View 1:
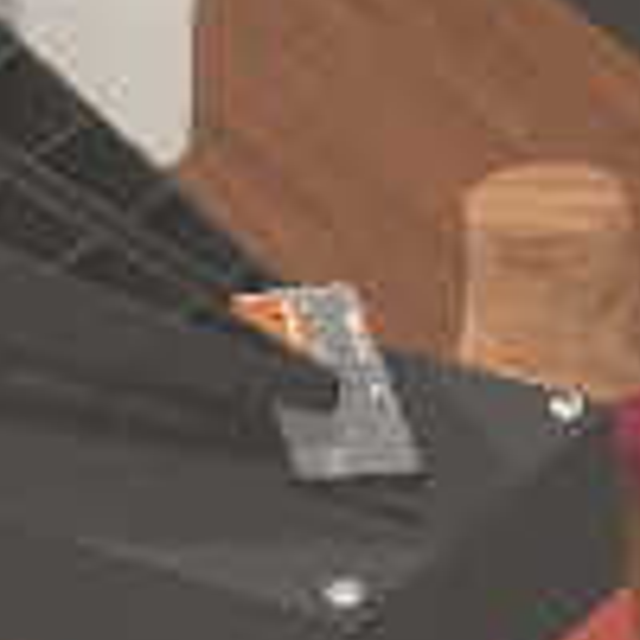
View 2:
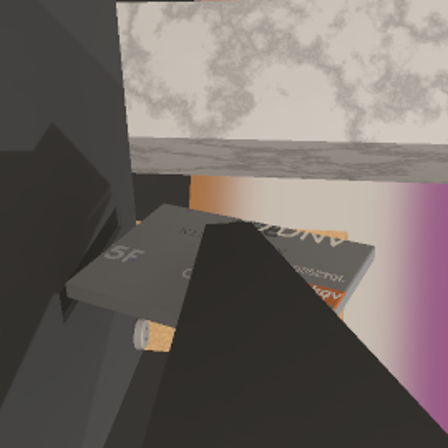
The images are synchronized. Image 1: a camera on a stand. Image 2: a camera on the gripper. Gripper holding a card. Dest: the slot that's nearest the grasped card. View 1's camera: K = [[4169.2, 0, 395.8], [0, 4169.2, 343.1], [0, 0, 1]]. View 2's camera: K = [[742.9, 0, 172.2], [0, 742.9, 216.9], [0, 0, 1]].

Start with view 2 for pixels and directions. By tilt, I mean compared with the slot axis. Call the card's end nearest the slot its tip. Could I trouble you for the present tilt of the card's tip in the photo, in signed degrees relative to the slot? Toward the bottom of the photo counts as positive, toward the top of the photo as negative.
-8.8°

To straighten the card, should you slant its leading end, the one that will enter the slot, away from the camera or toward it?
toward

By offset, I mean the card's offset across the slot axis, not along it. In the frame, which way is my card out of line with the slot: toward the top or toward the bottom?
top

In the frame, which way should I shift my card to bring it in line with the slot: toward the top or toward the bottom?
bottom

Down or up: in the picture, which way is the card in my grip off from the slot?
up
